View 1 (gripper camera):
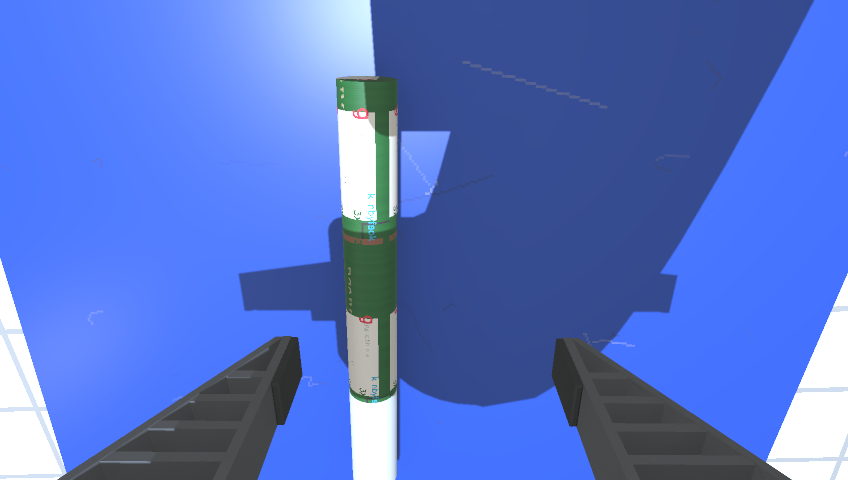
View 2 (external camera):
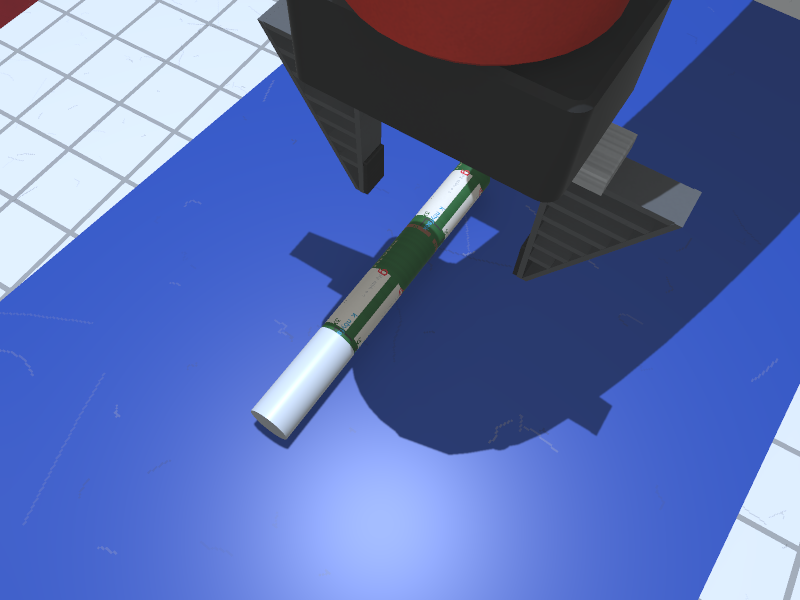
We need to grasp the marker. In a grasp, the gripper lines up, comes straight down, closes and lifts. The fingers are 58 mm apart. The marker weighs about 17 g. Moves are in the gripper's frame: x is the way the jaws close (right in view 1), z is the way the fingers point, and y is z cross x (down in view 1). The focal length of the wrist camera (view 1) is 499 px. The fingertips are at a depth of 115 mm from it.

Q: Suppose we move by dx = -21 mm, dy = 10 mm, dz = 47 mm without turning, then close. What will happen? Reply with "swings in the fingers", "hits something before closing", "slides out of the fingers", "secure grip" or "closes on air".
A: secure grip

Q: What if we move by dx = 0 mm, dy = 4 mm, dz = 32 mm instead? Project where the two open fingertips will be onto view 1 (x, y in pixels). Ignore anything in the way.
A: [328, 300] and [526, 301]

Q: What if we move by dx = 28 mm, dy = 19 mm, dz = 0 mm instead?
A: [422, 422] and [660, 423]
